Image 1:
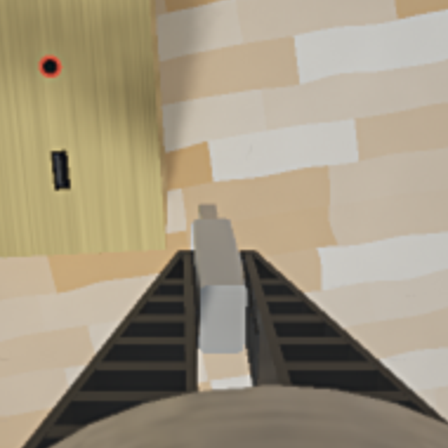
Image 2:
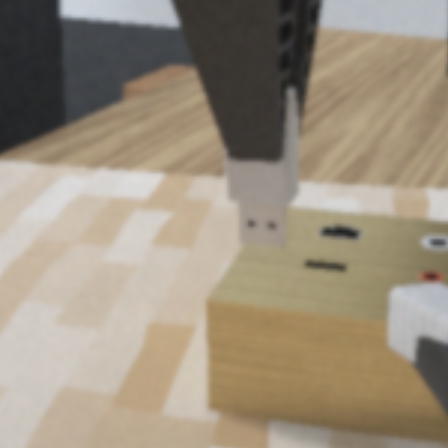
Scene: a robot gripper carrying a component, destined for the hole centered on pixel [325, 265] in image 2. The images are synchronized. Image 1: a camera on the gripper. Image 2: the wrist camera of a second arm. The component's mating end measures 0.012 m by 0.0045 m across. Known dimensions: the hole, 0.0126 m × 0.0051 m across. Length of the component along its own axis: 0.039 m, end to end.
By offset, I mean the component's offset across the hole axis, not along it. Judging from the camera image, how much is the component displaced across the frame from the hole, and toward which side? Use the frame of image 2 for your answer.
16.6 mm toward the left
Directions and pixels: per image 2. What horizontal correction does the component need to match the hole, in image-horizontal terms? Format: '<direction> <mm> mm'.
right 16.6 mm
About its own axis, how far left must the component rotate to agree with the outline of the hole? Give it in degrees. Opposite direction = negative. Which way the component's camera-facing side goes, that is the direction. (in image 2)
-3.3
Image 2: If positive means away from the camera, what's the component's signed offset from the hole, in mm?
-40.0 mm
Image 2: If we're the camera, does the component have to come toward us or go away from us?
away from us
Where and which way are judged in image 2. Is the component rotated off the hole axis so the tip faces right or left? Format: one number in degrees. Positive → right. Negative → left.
2.5
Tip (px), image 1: (206,224)
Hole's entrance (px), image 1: (60,170)
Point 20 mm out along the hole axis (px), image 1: (45,196)
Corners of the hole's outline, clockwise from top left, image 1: (50,150), (67,150), (71,189), (54,190)
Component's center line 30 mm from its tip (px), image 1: (218,292)
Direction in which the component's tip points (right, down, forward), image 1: [-0.03, -0.23, 0.97]
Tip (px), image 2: (265,241)
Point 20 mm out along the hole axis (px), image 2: (328,204)
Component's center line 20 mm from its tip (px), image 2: (262,166)
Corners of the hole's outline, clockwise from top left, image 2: (306,259), (347,264), (344,271), (303,266)
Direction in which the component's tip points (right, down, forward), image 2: [0.04, 0.97, 0.24]
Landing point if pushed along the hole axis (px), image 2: (263,330)
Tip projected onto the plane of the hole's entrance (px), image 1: (202,187)
